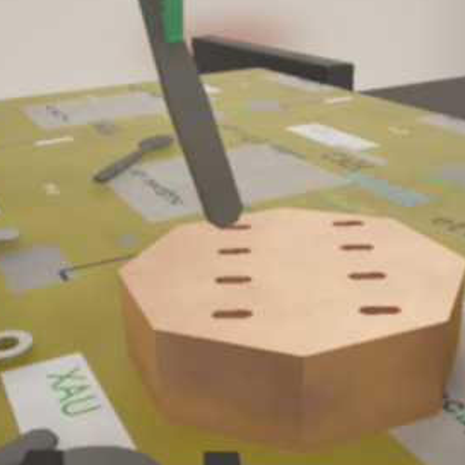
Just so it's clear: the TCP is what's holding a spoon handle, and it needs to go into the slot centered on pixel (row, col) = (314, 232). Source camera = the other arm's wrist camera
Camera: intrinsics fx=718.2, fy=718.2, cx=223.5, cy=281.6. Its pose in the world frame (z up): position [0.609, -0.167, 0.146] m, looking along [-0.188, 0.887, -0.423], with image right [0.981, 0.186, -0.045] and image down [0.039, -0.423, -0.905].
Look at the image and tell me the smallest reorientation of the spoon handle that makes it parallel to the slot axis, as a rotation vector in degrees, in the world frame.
[-10, 13, 0]
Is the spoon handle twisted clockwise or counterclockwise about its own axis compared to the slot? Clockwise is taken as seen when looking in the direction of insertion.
counterclockwise
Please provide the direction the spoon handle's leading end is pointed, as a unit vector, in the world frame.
[0.22, 0.17, -0.96]
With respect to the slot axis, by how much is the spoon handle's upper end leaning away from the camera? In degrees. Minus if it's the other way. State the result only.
-7.5
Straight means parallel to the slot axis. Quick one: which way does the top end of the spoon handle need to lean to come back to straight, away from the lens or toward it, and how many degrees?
Away from the lens, 7.5°
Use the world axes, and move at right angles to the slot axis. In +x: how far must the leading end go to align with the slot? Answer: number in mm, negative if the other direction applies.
2.0
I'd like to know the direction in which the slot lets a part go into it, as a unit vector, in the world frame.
[0.00, 0.00, -1.00]
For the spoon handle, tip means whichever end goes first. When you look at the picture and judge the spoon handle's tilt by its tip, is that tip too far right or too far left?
The tip is too far right.
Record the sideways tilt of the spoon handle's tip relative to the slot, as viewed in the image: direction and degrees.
Right, 14.4°
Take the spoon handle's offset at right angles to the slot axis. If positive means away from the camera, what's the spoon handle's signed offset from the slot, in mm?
+10.9 mm
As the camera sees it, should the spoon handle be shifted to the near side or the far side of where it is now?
the near side
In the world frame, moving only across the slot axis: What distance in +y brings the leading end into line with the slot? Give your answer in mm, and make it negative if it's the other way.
-10.8
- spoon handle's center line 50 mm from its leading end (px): [179, 78]
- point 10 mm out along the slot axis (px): [230, 287]
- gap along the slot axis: 27.8 mm
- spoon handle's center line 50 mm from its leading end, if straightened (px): [221, 66]
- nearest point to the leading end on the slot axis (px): [228, 235]
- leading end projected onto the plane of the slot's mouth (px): [231, 299]
